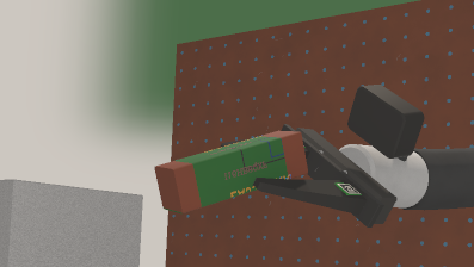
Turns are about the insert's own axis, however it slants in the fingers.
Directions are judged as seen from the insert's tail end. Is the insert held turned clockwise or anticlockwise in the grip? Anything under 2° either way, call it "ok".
Clockwise
